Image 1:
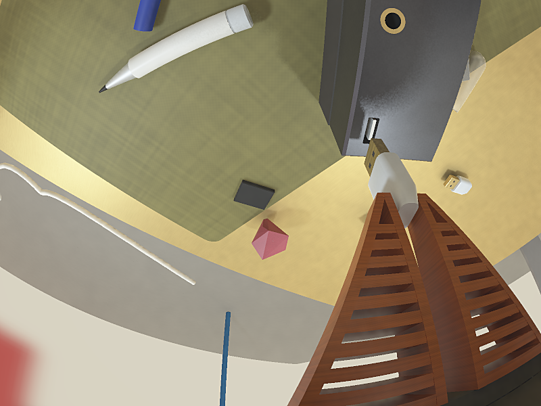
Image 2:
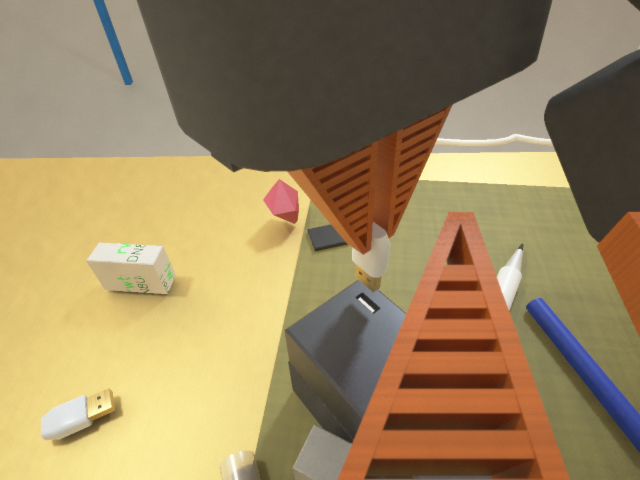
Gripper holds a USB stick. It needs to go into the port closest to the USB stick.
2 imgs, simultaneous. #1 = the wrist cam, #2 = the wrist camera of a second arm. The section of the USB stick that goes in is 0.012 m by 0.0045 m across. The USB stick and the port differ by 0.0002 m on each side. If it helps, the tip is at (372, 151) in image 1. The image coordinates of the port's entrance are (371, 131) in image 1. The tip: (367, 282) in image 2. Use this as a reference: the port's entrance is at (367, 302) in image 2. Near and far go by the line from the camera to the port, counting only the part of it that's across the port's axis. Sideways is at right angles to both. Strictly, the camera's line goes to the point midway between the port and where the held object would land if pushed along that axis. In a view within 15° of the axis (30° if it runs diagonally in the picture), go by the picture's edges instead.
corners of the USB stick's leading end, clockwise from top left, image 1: (370, 137), (381, 138), (373, 164), (363, 163)
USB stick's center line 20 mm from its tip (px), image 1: (390, 186)
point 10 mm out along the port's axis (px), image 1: (379, 144)
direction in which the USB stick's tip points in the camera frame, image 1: [0.00, -0.73, 0.68]
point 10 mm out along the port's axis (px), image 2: (369, 289)
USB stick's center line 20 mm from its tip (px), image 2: (370, 251)
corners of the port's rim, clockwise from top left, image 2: (354, 297), (362, 291), (381, 308), (373, 314)
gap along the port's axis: 10.2 mm
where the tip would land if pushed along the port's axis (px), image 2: (366, 296)
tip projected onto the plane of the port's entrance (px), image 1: (364, 137)
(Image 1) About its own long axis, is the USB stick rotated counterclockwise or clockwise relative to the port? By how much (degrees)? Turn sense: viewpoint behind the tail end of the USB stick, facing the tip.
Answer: 0.0 deg
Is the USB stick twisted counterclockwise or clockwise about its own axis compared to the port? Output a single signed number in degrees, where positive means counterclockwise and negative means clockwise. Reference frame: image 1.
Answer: 0.0
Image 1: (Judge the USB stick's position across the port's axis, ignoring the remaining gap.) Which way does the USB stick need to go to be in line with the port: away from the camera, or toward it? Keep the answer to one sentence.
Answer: It needs to go toward the camera.
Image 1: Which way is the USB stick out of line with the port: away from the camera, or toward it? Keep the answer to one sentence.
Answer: It is out of line away from the camera.
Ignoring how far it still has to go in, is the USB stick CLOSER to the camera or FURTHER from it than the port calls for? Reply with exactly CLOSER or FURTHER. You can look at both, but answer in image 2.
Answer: FURTHER
